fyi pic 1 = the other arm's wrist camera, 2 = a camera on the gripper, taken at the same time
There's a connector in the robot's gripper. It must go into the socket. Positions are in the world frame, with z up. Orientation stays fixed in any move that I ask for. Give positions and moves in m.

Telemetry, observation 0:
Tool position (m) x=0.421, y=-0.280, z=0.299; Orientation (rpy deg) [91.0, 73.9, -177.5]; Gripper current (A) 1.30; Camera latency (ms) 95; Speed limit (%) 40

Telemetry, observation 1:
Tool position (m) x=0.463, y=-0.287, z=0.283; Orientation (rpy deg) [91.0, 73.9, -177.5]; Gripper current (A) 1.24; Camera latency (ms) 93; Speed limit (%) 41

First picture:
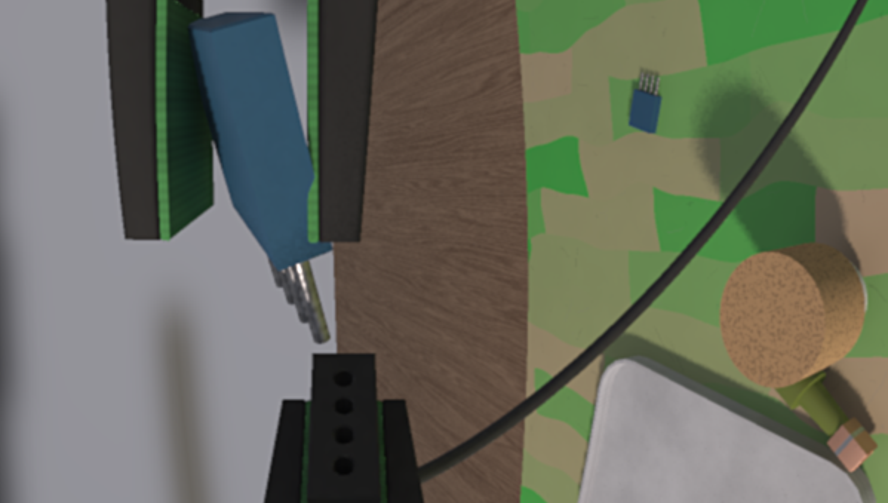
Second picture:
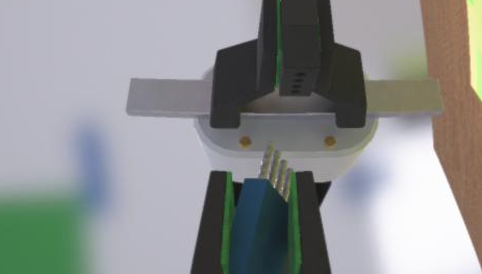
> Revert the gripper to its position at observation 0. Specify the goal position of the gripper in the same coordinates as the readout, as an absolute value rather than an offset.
x=0.421, y=-0.280, z=0.299
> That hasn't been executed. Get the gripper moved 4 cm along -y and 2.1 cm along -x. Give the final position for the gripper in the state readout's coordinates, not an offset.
x=0.442, y=-0.327, z=0.283
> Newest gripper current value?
1.24 A
